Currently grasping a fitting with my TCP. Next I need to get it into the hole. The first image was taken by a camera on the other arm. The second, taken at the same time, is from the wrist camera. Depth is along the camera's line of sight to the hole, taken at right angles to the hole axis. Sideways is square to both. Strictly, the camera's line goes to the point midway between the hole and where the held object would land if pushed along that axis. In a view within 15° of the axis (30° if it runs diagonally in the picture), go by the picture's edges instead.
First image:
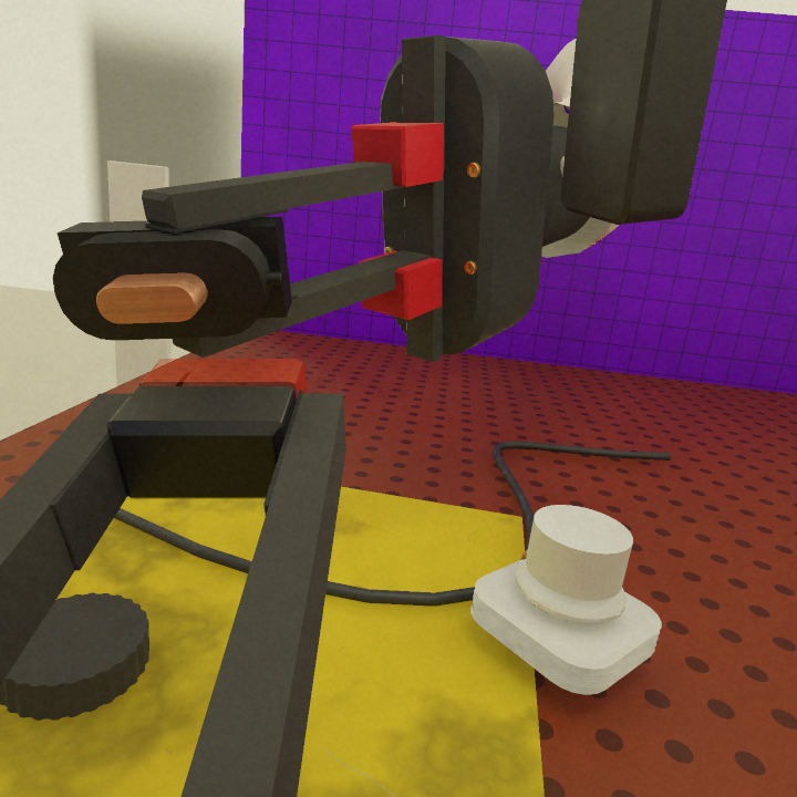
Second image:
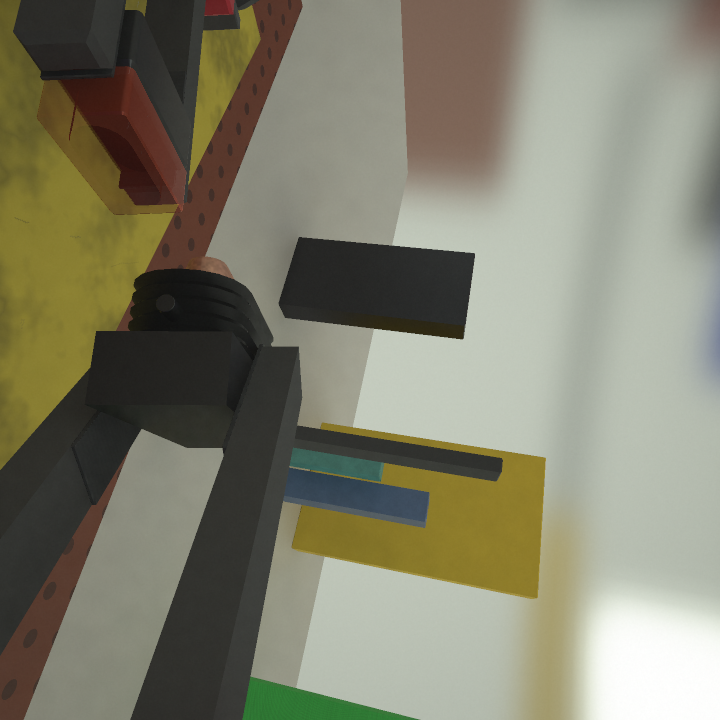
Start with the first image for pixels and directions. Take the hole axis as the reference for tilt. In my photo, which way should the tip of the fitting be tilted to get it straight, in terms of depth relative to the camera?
Away from the camera
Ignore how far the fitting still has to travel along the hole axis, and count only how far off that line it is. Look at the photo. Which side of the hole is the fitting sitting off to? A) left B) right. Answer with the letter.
A
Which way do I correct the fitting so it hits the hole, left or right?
right
